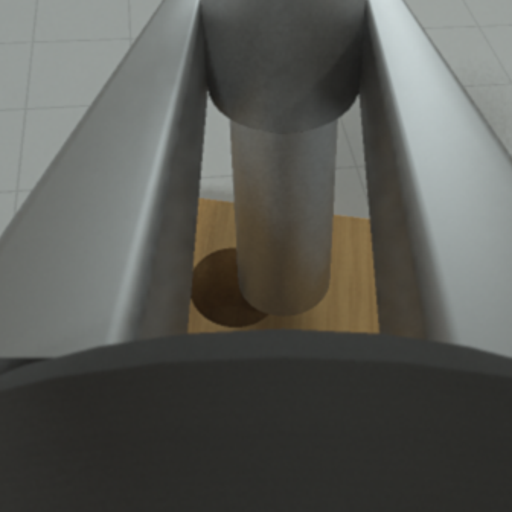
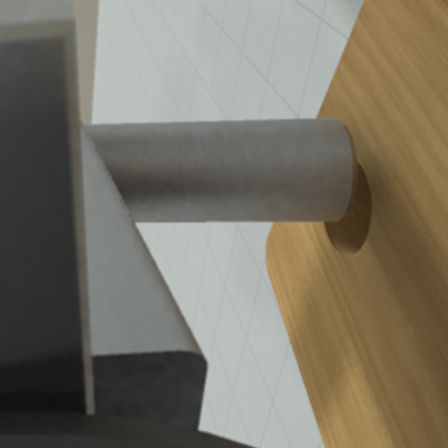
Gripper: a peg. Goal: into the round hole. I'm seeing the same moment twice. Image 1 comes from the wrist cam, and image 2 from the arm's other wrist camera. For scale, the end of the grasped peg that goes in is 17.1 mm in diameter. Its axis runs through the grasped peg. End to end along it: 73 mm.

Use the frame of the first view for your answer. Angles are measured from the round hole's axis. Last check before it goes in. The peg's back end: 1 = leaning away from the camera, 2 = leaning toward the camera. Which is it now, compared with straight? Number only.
1
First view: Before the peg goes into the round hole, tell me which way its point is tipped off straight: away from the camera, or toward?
Toward
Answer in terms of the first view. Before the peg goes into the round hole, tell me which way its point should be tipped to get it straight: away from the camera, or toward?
Away
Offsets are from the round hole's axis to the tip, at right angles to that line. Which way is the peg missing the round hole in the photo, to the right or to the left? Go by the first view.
It's missing it to the right.
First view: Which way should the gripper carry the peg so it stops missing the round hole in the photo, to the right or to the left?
It should carry it to the left.
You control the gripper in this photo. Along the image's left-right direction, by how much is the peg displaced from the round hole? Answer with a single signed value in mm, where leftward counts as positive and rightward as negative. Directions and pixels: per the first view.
-9.1 mm
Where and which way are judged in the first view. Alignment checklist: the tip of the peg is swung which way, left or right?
right
